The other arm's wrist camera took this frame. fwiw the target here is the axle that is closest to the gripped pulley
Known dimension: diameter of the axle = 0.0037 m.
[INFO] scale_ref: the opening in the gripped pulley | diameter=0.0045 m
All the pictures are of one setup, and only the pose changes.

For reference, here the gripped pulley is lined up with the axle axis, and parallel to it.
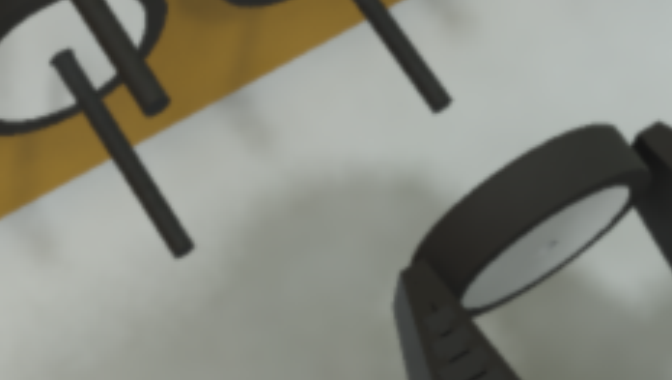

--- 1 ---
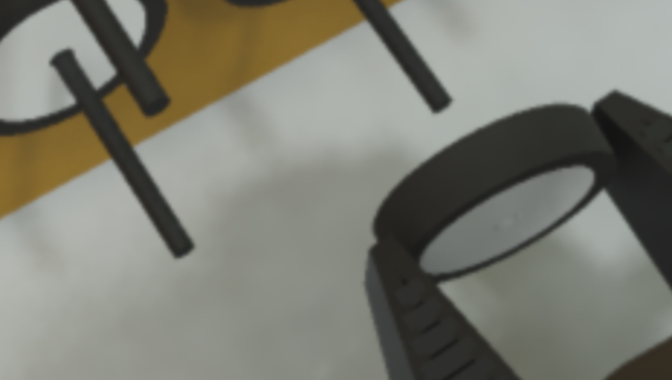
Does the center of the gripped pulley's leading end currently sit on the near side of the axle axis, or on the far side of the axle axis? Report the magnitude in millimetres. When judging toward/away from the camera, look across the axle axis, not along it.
3.0 mm to the far side

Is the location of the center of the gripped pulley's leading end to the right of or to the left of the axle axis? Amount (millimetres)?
1.4 mm left

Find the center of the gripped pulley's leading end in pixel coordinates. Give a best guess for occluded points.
[479, 173]

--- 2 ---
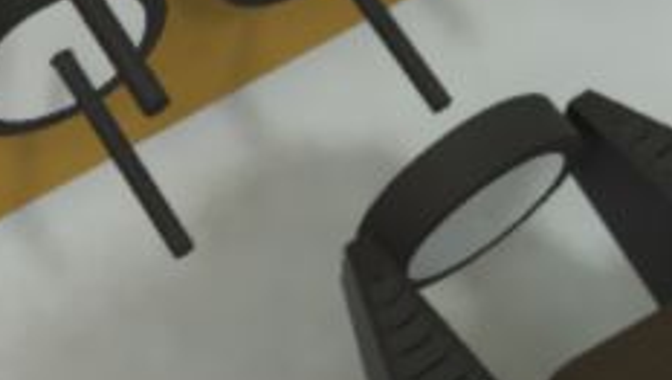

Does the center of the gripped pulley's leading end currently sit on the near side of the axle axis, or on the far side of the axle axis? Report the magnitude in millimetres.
3.4 mm to the far side

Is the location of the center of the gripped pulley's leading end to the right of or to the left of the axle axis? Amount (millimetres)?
5.1 mm left

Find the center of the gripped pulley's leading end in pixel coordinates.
[450, 173]

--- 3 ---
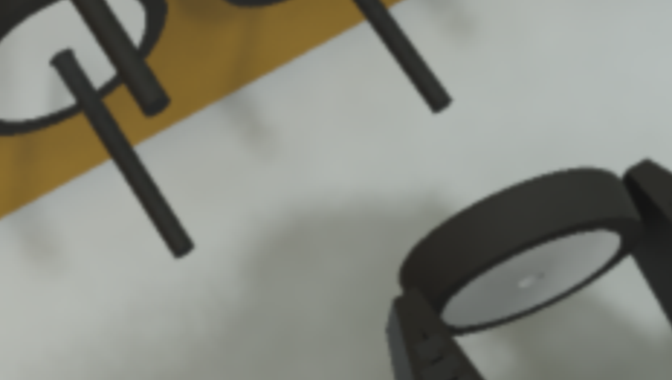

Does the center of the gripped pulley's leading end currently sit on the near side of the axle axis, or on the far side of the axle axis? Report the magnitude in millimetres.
8.3 mm to the far side

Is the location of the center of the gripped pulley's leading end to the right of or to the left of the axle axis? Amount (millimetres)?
3.0 mm left

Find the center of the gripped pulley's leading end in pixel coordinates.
[507, 230]
